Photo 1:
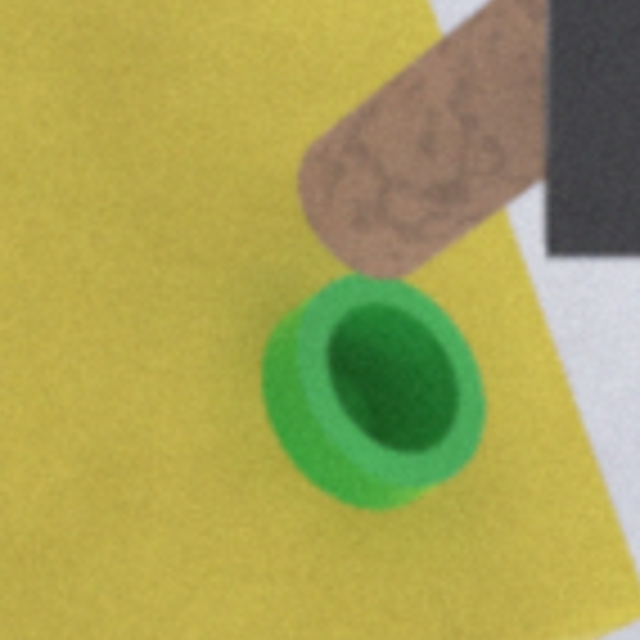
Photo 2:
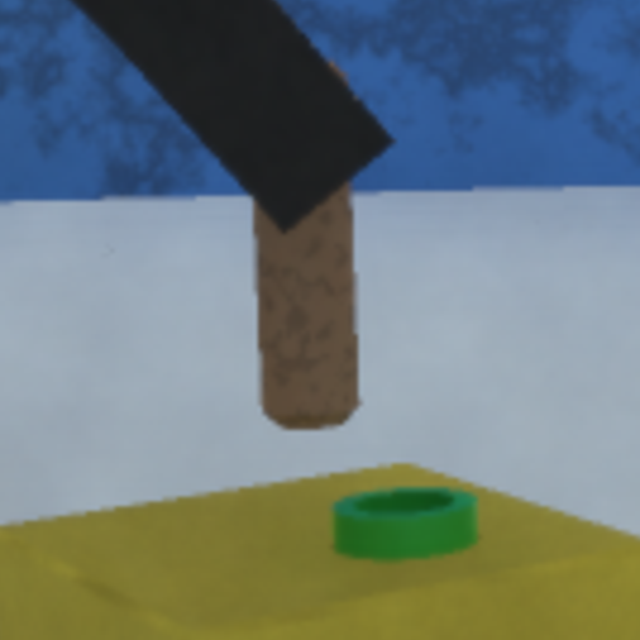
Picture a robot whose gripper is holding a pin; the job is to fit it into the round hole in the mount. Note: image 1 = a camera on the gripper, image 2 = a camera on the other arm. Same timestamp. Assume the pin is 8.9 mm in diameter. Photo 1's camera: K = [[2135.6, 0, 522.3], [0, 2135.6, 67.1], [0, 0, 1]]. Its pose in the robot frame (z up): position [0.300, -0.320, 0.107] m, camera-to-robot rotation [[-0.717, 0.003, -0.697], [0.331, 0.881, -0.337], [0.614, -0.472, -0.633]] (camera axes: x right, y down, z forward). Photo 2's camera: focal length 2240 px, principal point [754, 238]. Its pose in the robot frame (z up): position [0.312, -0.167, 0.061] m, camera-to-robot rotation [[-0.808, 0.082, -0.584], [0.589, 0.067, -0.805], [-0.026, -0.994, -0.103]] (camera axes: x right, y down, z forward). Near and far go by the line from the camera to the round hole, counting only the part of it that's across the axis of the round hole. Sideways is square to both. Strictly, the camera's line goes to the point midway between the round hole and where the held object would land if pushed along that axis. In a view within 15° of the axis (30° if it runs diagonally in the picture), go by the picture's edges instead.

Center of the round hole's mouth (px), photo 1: [394, 377]
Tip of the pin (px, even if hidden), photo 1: [350, 216]
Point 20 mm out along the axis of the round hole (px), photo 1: [620, 227]
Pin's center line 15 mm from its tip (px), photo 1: [522, 86]
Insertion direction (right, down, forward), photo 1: [-0.61, 0.47, 0.63]
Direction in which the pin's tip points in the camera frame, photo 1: [-0.62, 0.47, 0.63]
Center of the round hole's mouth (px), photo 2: [404, 502]
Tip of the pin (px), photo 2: [311, 423]
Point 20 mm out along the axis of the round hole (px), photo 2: [395, 284]
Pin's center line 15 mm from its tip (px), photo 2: [305, 261]
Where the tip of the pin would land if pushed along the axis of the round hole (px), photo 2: [315, 498]
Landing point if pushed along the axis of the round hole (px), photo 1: [280, 269]

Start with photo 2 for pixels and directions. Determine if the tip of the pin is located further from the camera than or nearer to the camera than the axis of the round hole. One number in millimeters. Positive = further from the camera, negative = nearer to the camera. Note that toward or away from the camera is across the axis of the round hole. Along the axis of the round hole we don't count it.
4

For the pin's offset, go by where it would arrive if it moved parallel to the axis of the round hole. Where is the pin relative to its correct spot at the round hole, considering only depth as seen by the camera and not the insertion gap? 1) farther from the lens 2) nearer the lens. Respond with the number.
1

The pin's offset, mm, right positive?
-8 mm

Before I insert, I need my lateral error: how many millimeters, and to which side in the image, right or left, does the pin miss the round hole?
8 mm, left
